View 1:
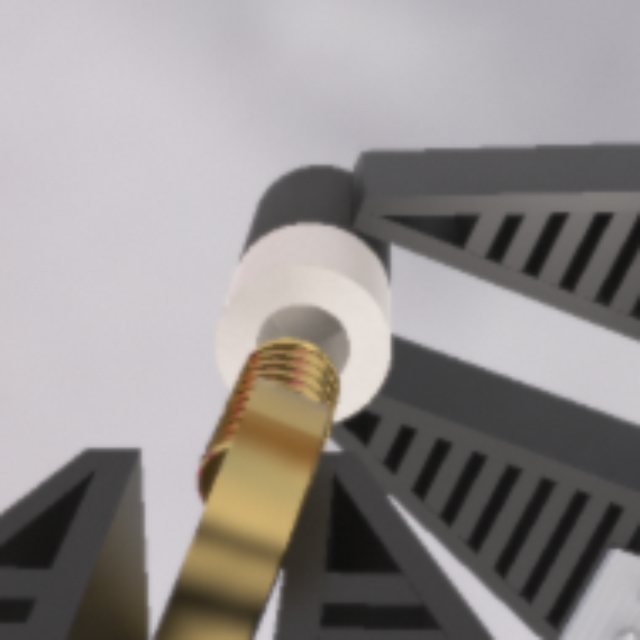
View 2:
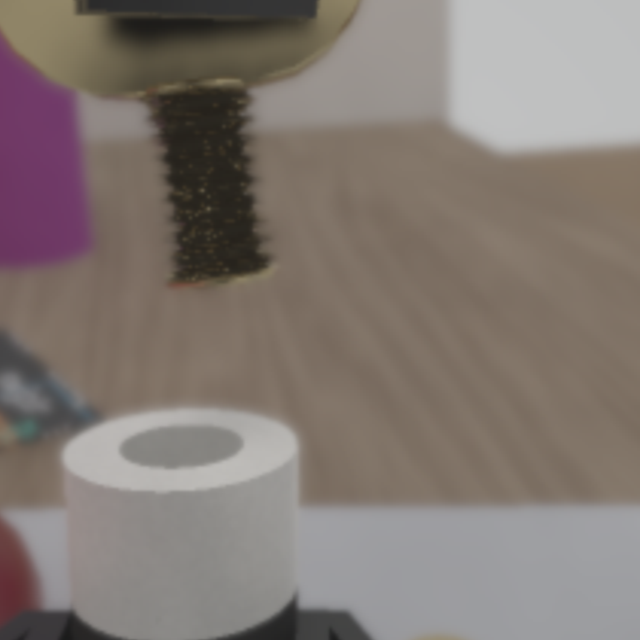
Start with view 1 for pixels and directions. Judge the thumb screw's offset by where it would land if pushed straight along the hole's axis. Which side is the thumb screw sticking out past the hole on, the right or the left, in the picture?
left
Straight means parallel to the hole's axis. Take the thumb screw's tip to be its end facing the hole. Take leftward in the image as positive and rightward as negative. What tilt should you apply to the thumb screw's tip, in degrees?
6.2°
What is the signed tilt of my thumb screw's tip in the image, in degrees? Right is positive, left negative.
6.2°
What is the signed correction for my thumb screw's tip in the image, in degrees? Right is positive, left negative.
-6.2°
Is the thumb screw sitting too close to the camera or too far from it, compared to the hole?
Too close
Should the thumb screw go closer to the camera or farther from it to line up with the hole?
Farther
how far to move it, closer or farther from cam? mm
farther, 3.8 mm
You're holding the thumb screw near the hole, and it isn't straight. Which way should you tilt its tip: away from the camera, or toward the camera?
away
